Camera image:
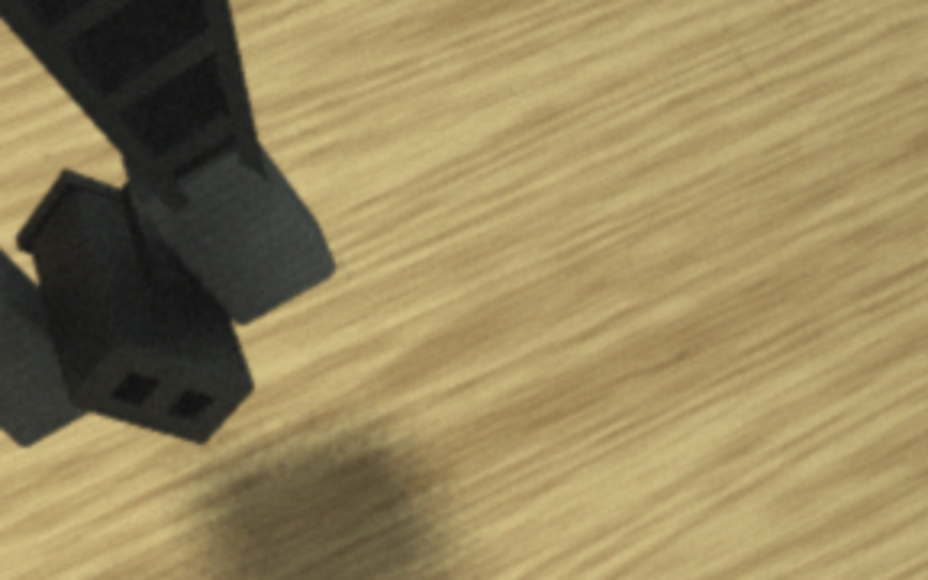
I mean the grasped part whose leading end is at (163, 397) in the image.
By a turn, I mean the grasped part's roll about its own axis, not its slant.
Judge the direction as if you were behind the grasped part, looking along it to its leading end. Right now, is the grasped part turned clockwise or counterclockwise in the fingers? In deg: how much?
26 degrees clockwise
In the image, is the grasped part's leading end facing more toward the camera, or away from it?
toward
